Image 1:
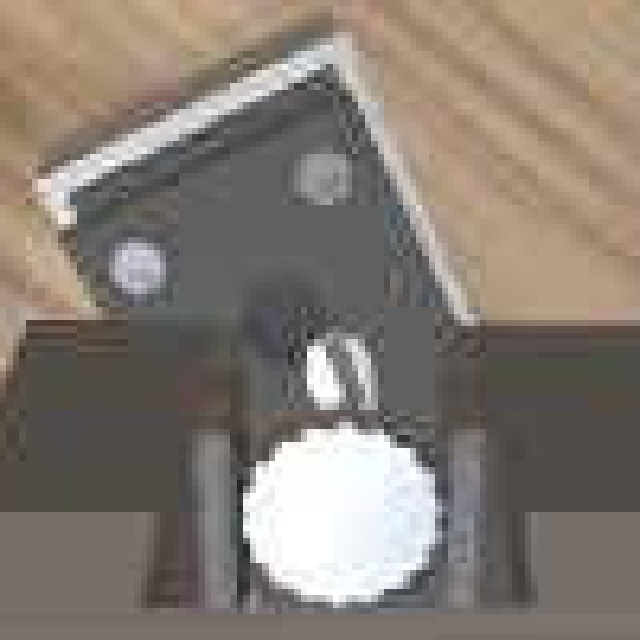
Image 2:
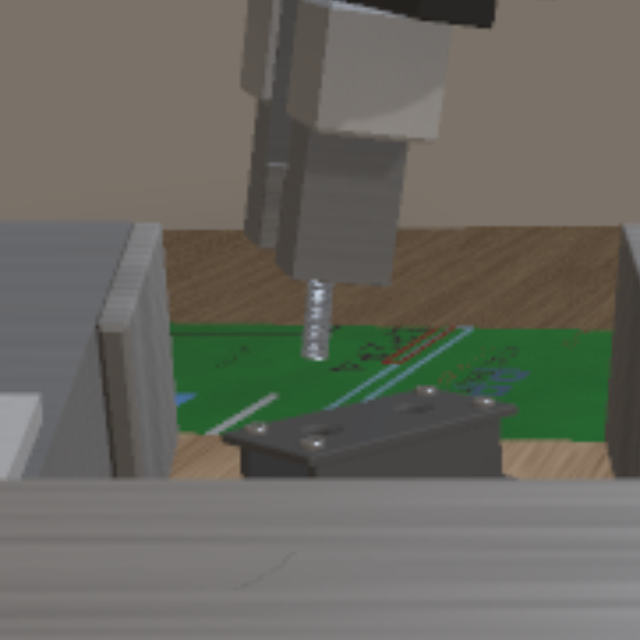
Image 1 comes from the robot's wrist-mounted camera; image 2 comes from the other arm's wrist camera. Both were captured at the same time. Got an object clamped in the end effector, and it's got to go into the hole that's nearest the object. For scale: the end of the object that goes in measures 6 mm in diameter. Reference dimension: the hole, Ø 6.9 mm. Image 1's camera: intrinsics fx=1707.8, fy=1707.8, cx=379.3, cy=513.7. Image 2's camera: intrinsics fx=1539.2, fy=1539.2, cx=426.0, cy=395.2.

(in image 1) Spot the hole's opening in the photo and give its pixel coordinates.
(293, 318)
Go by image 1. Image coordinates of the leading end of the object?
(339, 362)
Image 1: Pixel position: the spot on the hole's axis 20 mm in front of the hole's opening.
(310, 382)
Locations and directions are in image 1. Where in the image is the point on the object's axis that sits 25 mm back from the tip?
(341, 492)
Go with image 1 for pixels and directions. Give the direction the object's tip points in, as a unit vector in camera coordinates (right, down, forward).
[-0.03, -0.46, 0.89]
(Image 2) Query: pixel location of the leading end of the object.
(314, 356)
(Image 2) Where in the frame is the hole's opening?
(321, 429)
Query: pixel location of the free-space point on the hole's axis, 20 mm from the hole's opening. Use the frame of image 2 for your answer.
(318, 337)
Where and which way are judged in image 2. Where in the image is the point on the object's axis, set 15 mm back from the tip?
(320, 288)
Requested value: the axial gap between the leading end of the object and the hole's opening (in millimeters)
15.5 mm
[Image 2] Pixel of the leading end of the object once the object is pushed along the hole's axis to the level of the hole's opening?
(317, 426)
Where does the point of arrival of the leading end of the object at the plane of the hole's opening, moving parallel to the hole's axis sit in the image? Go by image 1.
(323, 315)
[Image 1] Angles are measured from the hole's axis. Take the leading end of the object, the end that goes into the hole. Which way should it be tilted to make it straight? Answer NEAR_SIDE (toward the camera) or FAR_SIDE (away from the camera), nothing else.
FAR_SIDE
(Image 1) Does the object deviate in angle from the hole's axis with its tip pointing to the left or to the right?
right
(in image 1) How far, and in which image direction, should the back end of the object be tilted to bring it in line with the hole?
7° to the right
